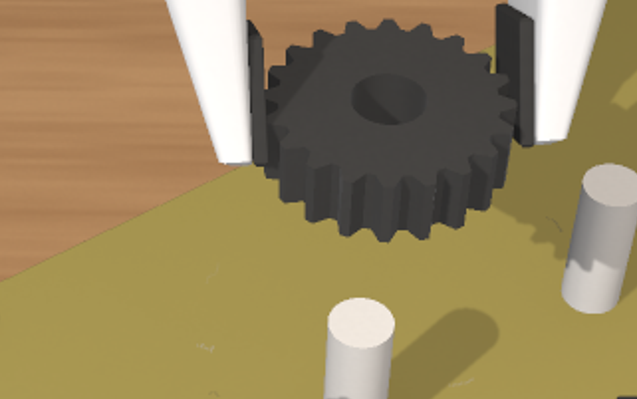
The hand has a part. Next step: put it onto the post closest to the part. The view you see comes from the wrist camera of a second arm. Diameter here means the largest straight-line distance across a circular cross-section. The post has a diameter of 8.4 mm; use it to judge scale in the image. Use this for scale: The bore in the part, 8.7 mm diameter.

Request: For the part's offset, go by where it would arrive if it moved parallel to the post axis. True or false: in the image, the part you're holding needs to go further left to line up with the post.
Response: True
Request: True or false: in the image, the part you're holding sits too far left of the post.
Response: False
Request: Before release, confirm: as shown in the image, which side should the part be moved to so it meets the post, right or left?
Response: Left
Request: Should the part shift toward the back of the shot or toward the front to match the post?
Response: Toward the front
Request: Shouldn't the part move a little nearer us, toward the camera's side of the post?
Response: Yes
